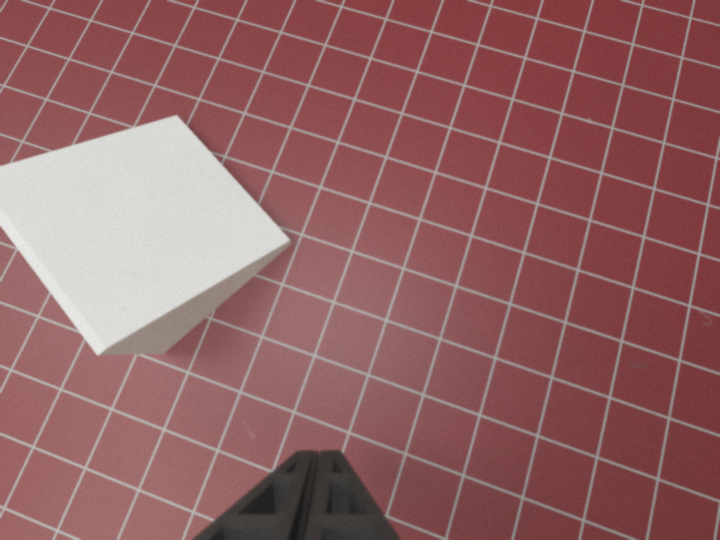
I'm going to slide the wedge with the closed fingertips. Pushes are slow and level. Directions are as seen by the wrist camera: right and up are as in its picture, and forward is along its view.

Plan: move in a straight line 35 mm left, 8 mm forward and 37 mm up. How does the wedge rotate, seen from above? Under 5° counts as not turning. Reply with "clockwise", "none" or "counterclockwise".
none

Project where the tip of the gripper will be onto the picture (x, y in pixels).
[167, 283]

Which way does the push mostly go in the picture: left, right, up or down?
up

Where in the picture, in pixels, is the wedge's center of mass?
[137, 234]

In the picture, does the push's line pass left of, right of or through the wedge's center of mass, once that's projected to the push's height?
Through it
